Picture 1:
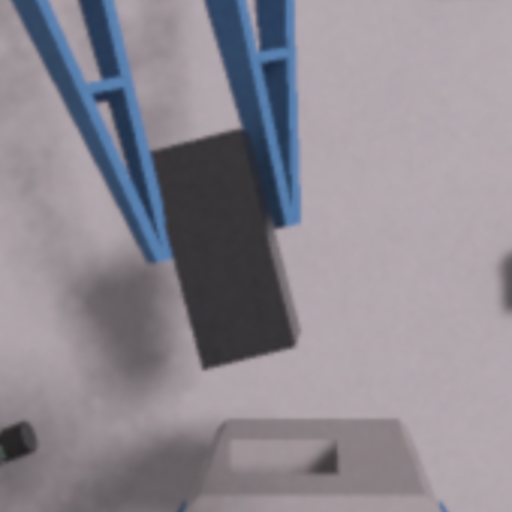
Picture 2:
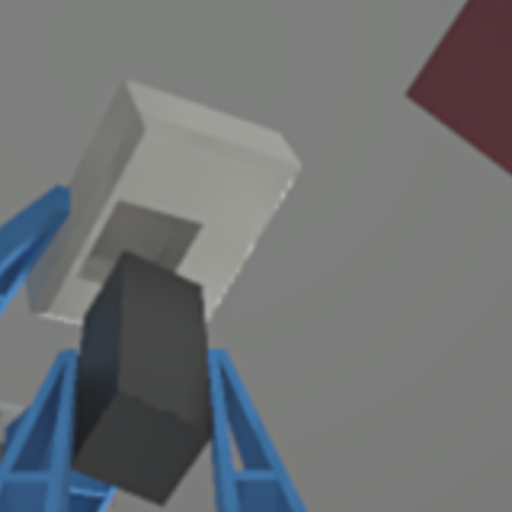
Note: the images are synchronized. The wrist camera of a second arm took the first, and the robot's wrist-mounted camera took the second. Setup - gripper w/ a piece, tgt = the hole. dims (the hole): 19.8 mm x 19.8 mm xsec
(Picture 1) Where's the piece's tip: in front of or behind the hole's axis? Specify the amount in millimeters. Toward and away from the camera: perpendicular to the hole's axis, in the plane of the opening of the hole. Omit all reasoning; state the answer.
Behind, 1.6 mm
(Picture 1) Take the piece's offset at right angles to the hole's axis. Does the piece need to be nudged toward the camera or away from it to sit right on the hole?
Toward it
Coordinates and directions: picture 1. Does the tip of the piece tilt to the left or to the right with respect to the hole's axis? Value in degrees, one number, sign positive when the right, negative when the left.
14
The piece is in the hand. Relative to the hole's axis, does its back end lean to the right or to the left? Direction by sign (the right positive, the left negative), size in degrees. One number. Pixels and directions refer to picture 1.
-14
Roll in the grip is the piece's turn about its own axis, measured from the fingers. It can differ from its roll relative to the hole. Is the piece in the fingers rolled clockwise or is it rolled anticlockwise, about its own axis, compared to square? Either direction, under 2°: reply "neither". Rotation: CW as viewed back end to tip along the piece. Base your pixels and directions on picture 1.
Clockwise
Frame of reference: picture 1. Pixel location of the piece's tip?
x=254, y=350
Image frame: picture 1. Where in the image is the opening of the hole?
x=281, y=456
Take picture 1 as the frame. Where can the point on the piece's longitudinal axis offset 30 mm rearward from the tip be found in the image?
x=210, y=183
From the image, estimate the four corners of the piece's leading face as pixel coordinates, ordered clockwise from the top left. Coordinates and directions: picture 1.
x=216, y=352, x=301, y=331, x=296, y=347, x=202, y=371
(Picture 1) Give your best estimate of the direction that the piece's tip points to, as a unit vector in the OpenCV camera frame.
[0.25, 0.97, 0.04]
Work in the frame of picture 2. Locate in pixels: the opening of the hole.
x=140, y=250
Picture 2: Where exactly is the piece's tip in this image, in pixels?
x=142, y=300
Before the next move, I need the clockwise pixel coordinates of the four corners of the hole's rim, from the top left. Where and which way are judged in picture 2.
x=118, y=199, x=203, y=224, x=160, y=298, x=75, y=277
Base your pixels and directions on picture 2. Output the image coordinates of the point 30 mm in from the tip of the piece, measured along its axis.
x=141, y=415
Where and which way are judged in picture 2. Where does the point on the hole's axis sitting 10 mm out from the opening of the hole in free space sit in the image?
x=151, y=282
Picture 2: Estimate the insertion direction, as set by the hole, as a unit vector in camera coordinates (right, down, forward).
[-0.24, -0.43, 0.87]
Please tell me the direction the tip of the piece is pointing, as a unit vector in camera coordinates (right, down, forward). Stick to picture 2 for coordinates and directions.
[-0.02, -0.34, 0.94]
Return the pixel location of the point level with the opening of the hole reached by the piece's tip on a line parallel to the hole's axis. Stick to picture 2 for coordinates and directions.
x=122, y=239
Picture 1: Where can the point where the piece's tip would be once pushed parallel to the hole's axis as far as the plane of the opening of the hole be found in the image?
x=254, y=453
